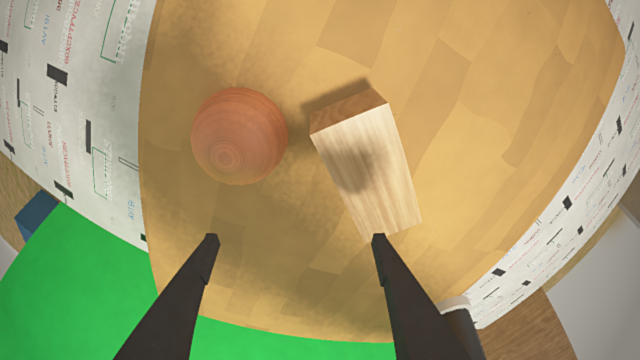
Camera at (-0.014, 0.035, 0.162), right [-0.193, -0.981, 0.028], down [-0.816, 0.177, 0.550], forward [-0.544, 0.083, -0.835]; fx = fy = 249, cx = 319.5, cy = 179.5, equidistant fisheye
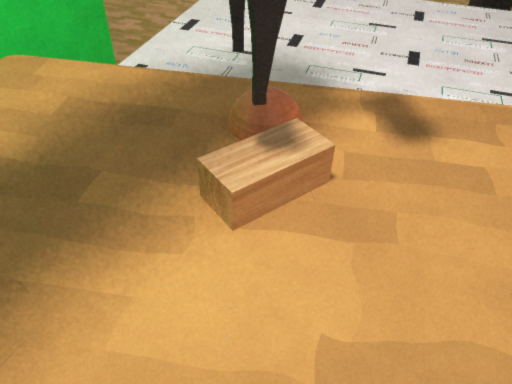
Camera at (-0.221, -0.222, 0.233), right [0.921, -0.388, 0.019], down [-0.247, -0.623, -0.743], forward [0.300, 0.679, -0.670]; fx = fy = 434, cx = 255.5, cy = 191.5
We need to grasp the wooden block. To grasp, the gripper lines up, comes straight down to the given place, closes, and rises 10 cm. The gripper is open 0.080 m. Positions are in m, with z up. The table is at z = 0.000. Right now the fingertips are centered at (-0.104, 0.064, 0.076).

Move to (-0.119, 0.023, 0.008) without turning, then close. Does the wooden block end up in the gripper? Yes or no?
Yes

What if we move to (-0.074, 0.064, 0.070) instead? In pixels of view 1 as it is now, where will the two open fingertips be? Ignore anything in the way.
(197, 188) and (365, 186)

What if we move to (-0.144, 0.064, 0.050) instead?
(254, 250) and (368, 249)

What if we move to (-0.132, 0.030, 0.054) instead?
(295, 238) and (417, 233)

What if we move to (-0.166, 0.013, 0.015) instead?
(327, 227) and (418, 223)

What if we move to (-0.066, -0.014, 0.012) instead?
(343, 101) and (455, 108)

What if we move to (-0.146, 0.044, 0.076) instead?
(278, 280) and (404, 275)

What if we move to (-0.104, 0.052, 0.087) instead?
(233, 253) and (399, 251)

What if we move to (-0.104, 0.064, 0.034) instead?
(236, 192) and (359, 191)
